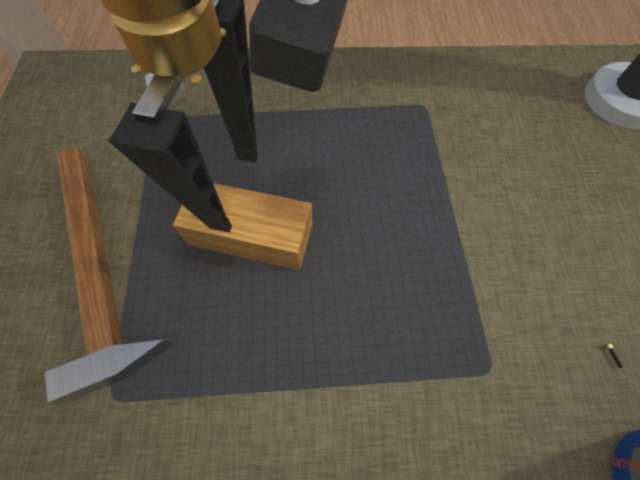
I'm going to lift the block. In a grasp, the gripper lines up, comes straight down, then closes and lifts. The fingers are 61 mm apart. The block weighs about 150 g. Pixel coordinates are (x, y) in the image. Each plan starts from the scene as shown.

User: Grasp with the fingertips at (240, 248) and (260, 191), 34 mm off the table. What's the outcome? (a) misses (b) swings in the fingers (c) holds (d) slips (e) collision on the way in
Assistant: c

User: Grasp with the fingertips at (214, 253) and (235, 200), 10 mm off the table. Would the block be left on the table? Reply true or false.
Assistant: false

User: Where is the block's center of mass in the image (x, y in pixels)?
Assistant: (247, 224)

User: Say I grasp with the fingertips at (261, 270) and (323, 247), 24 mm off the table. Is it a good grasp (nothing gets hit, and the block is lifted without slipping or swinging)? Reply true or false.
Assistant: false

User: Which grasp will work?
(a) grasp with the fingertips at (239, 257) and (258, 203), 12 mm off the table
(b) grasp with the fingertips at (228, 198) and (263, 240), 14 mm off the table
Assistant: (a)

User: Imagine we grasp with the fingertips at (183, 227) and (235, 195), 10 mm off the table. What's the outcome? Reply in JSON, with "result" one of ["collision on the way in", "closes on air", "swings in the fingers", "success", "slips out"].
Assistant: {"result": "slips out"}

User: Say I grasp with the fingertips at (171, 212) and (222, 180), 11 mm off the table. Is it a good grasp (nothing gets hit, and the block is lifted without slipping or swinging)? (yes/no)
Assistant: no

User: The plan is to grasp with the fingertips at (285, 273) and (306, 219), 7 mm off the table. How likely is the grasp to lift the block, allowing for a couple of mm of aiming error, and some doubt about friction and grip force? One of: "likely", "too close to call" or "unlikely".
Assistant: too close to call

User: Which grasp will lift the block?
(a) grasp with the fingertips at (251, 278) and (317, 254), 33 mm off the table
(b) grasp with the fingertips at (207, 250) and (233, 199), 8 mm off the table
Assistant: (b)

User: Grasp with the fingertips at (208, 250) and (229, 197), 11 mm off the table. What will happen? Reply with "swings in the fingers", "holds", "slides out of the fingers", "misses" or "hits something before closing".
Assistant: holds

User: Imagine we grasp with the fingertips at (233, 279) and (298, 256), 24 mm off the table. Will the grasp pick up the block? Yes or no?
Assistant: No
